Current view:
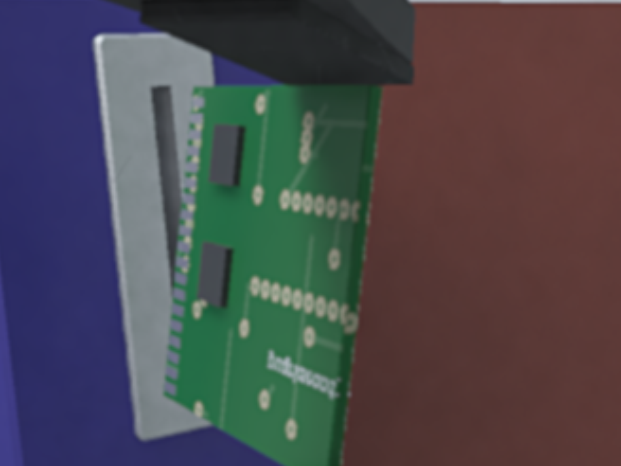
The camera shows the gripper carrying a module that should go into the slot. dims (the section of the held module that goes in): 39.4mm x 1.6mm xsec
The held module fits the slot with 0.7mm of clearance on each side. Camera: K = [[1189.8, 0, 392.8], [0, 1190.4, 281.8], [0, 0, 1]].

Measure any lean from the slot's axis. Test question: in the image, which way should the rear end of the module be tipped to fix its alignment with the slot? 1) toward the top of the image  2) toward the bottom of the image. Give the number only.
1
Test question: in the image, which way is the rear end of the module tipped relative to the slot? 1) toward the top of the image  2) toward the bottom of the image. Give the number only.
2
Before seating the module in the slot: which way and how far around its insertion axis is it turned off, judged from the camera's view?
clockwise 10.0°
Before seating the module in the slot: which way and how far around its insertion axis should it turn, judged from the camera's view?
counterclockwise 10.0°
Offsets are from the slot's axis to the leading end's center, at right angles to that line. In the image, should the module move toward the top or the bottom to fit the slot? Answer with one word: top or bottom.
top
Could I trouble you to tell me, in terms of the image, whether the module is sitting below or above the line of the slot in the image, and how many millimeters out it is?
Below, 0.9 mm
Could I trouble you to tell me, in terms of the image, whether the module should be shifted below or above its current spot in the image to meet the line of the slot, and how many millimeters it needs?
Above, 0.9 mm
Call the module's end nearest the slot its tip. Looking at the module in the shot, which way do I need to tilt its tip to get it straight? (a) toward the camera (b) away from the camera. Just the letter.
a
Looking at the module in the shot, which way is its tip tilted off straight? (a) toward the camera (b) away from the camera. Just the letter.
b
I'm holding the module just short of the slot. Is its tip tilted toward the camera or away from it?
Away from the camera.
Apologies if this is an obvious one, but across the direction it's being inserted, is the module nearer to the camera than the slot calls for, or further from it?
nearer
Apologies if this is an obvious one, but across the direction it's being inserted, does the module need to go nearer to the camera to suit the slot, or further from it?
further
